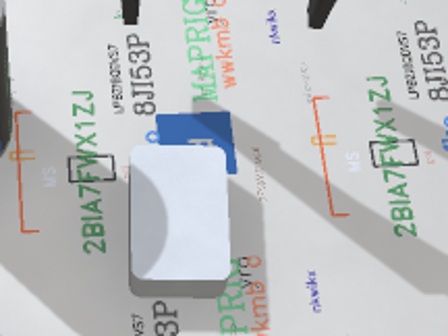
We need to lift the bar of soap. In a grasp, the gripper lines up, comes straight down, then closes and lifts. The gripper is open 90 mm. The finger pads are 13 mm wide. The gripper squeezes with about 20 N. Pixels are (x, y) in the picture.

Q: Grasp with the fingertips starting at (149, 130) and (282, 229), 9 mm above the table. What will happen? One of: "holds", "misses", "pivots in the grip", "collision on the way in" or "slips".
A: slips
